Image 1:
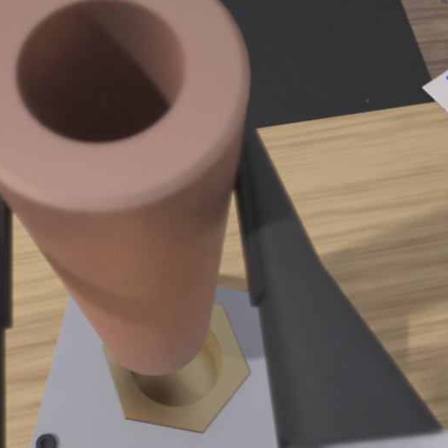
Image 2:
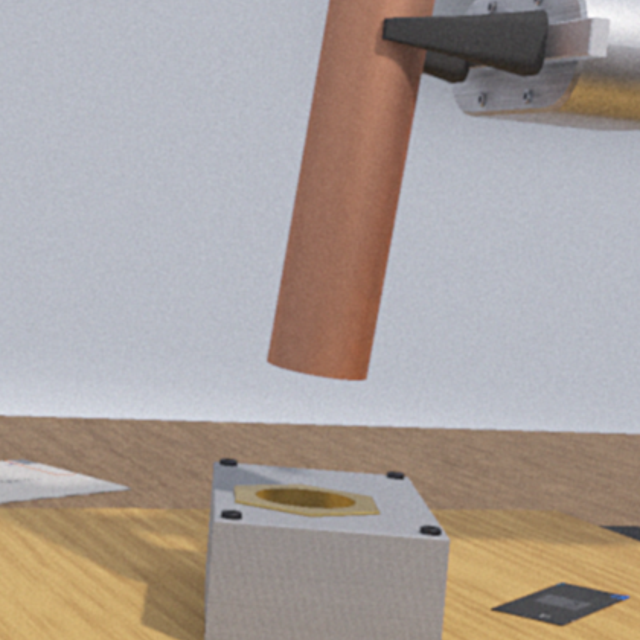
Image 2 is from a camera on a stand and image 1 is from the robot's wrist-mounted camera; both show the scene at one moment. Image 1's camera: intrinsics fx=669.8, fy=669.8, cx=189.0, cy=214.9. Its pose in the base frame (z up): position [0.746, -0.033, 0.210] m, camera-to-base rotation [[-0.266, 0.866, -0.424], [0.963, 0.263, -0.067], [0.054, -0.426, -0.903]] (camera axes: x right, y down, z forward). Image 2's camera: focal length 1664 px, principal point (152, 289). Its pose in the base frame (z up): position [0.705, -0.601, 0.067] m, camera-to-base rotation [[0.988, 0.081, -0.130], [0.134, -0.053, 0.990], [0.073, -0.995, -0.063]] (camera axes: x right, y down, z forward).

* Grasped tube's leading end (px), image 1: (155, 319)
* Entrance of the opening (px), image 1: (176, 358)
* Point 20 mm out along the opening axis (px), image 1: (178, 345)
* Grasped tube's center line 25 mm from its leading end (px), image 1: (151, 300)
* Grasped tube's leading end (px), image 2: (316, 369)
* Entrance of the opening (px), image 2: (305, 498)
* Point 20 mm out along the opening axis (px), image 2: (310, 439)
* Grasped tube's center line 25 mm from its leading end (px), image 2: (329, 295)
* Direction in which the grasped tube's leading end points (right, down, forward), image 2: [-0.16, 0.98, 0.10]
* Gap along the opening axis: 45 mm
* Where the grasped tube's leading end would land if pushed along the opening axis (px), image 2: (305, 502)
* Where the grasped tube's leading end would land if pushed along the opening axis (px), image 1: (154, 354)

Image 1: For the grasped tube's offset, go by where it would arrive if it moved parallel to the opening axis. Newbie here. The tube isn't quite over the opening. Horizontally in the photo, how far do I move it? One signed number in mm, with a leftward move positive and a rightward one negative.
-8 mm

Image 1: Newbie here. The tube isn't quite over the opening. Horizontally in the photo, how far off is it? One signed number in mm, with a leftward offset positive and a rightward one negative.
+8 mm

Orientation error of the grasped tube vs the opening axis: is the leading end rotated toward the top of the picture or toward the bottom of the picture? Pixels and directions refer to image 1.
Up

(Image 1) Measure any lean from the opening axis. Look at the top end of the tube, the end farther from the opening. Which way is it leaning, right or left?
Left

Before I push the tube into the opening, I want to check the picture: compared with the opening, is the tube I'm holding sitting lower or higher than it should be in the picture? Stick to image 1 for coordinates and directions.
higher

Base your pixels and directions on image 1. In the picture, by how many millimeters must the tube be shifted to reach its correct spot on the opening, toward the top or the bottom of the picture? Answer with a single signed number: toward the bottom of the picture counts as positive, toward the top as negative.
+2 mm
